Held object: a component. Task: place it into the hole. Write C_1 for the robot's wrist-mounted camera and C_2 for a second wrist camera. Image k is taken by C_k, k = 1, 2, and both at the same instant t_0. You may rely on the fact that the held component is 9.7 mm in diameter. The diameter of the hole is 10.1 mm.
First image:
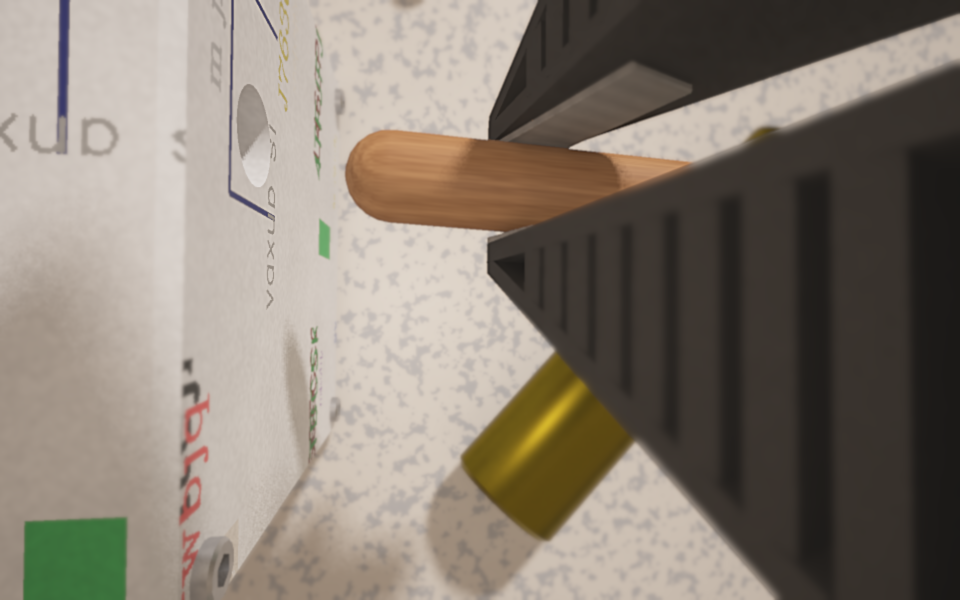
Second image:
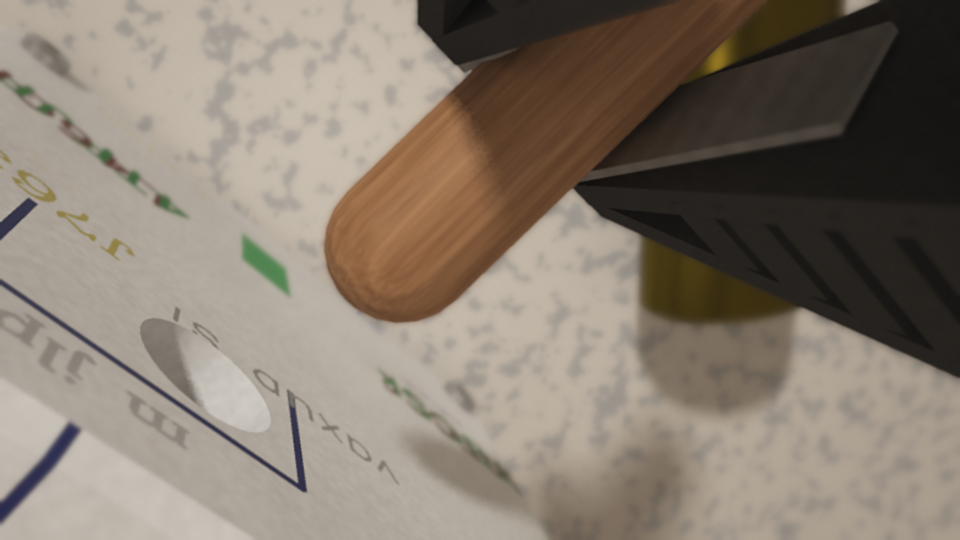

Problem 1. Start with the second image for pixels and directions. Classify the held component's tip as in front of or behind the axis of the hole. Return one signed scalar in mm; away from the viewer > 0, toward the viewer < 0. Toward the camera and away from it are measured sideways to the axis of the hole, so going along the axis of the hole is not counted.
+0.9
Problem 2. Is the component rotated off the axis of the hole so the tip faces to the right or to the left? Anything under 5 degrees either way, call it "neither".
neither
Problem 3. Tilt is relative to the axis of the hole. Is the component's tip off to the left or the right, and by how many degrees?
The left, 3°
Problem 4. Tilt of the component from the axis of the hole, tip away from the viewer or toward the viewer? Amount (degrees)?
1 degree toward
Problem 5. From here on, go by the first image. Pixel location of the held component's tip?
(346, 172)
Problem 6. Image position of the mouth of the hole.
(255, 137)
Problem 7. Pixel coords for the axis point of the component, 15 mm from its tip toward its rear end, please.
(486, 186)
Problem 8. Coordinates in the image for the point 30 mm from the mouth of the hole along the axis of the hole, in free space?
(538, 153)
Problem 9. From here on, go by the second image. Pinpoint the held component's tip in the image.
(347, 299)
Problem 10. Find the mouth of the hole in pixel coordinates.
(208, 374)
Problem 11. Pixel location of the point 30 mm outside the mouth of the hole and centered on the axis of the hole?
(541, 21)
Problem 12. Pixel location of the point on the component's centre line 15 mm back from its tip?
(517, 134)
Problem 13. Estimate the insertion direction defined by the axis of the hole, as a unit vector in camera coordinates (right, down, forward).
[-0.69, 0.72, 0.02]
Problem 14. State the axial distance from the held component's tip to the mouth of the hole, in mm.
9.2
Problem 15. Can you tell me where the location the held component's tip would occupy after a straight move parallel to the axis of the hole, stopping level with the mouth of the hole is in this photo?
(248, 403)
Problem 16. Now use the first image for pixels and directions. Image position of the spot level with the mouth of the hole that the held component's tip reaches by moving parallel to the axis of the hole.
(254, 168)
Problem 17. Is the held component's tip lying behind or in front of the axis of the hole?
In front
